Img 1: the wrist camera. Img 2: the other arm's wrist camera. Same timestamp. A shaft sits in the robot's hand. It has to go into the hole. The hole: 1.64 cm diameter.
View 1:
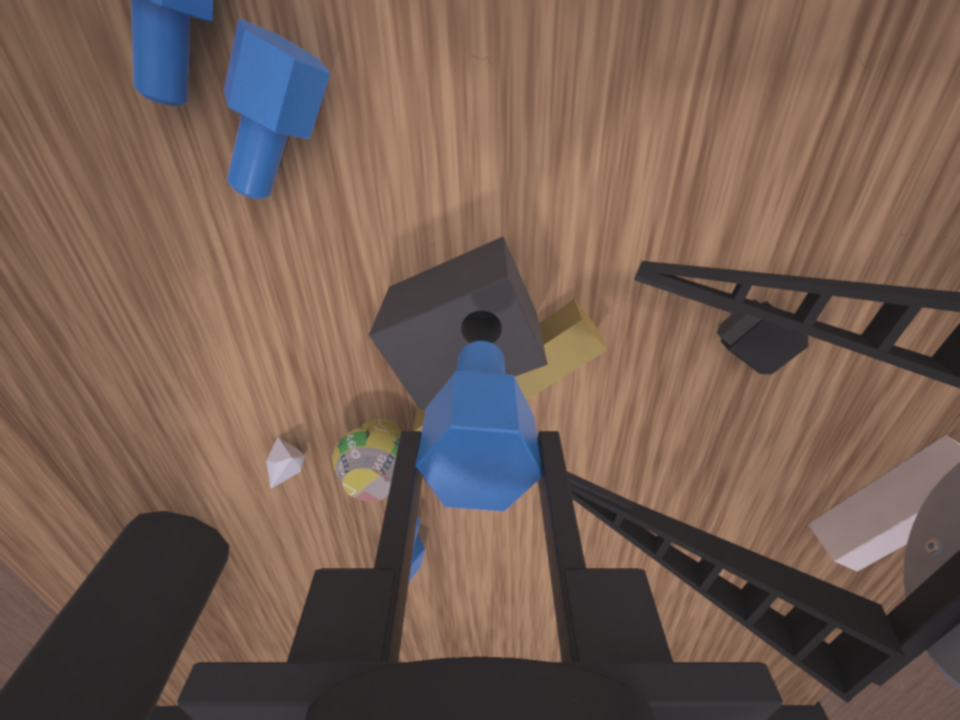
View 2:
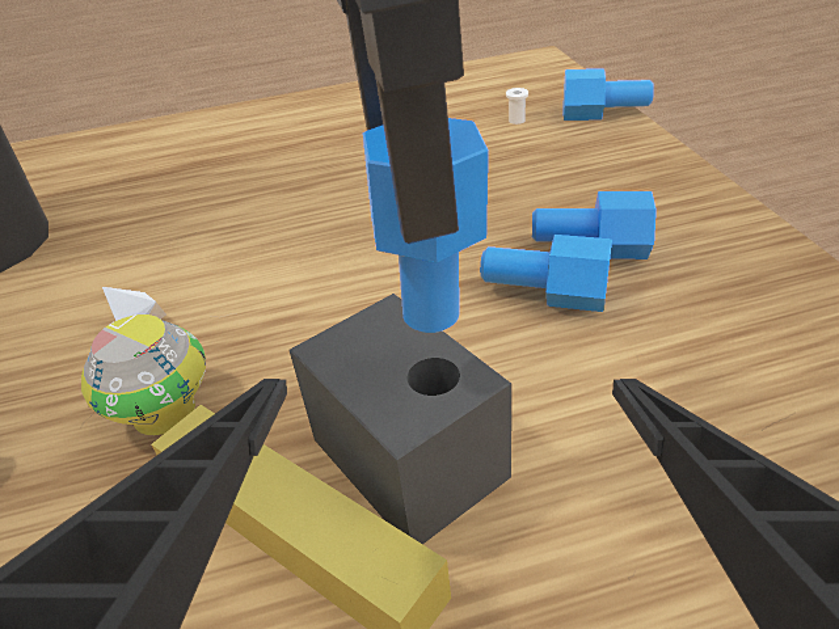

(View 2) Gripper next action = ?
Swing the shaft's tail end 2° left, pivoting on its tip. Move the shaft 1.0 mm left. Then push it straight in.

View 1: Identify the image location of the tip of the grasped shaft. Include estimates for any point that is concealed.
(481, 358)

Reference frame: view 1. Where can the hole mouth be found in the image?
(481, 328)

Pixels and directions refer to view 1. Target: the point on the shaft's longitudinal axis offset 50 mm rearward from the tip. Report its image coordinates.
(479, 457)

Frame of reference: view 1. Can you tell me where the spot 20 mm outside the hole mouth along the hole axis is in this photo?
(481, 356)

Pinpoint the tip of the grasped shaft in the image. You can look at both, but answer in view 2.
(431, 319)

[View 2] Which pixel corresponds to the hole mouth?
(433, 376)

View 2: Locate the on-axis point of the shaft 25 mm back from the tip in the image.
(428, 246)

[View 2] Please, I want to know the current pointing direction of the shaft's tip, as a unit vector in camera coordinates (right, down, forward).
[0.04, 0.78, 0.63]

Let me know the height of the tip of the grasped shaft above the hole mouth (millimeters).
22.9 mm

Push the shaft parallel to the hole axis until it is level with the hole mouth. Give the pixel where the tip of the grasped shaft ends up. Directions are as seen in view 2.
(436, 375)

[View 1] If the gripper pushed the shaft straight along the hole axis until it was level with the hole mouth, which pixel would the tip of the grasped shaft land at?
(481, 326)
